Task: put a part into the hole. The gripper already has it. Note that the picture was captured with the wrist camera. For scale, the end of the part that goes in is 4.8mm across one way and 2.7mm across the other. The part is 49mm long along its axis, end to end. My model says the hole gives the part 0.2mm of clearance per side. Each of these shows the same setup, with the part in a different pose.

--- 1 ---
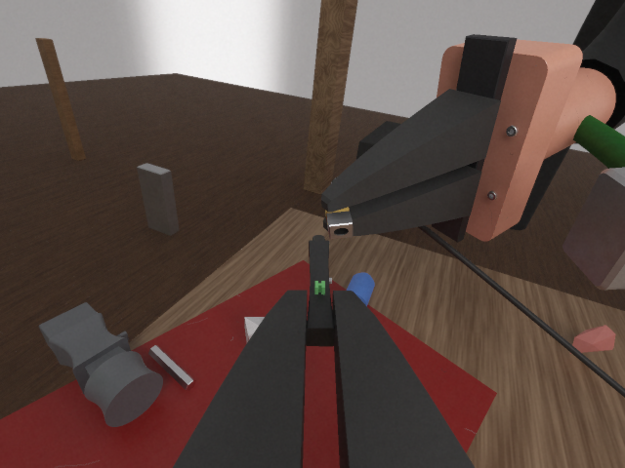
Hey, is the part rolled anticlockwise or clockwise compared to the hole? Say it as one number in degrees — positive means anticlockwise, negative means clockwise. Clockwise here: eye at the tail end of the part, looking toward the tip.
-6
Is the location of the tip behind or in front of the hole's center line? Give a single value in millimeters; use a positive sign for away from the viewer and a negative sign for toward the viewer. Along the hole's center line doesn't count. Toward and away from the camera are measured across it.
0.3
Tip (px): [318, 237]

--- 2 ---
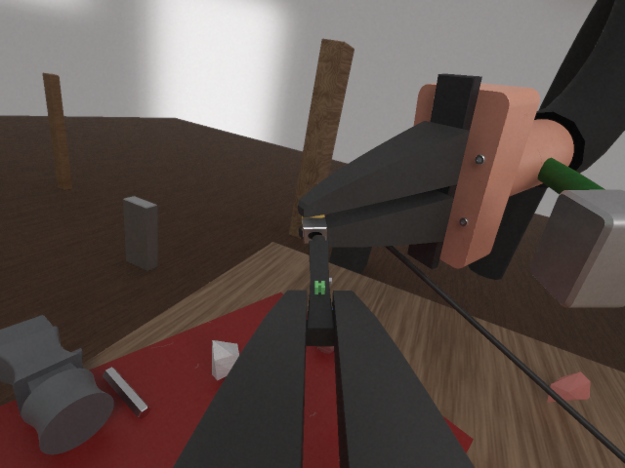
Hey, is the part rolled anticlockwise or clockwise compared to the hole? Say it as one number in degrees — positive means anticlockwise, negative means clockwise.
0
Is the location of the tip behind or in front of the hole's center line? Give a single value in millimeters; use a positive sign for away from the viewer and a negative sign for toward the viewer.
0.2
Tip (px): [318, 237]

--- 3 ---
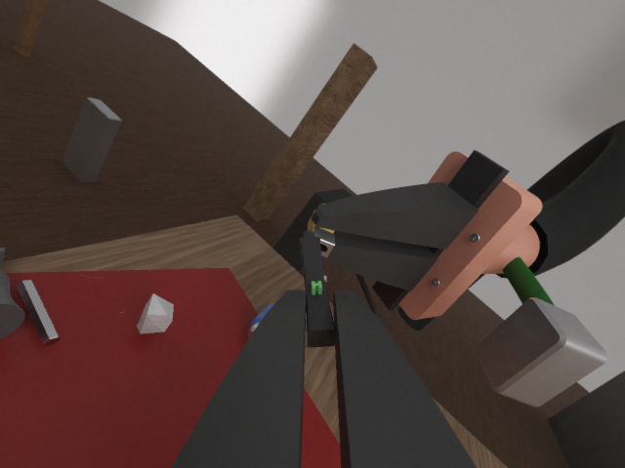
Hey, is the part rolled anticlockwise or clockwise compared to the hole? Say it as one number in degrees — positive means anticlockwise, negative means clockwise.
24
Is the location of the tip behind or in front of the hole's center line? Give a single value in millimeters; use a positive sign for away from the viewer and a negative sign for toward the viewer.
-7.0
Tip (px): [308, 233]

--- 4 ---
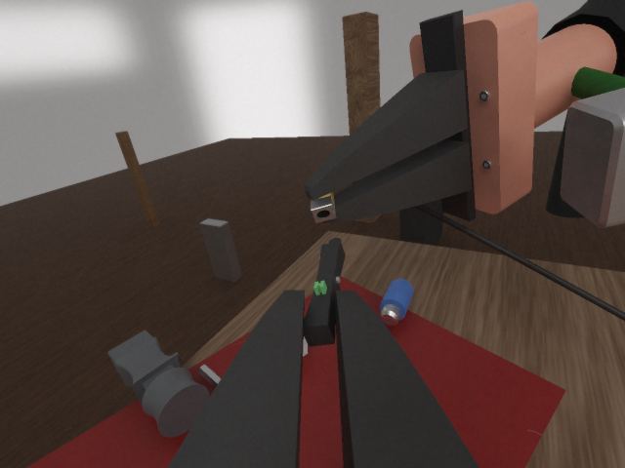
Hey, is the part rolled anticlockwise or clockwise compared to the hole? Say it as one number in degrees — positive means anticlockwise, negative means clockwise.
1
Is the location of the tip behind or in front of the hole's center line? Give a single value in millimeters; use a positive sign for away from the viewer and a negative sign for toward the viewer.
4.3
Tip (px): [335, 240]

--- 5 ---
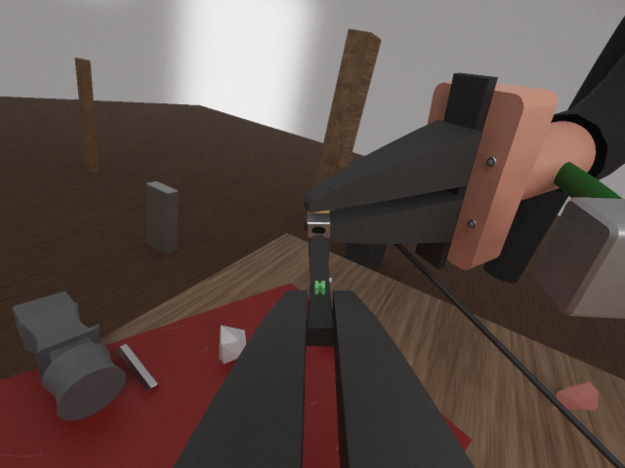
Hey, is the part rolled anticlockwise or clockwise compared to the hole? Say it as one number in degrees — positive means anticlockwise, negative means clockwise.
0
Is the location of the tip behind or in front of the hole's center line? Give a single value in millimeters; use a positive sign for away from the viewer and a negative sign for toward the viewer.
0.0
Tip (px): [318, 237]

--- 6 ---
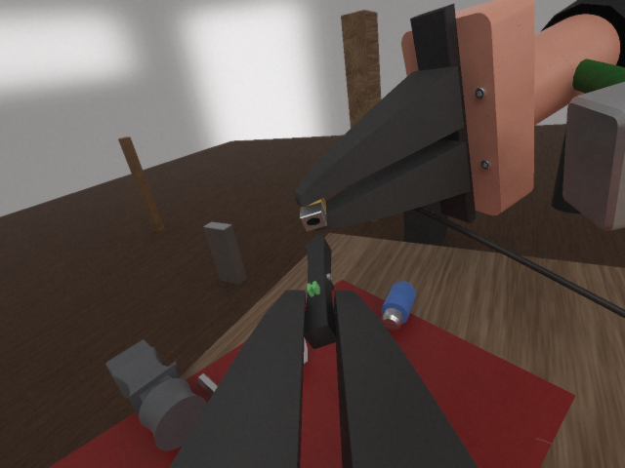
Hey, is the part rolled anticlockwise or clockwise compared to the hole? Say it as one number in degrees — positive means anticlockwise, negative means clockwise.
8
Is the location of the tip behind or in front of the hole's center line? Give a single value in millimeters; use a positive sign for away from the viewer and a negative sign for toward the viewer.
2.9
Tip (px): [318, 237]
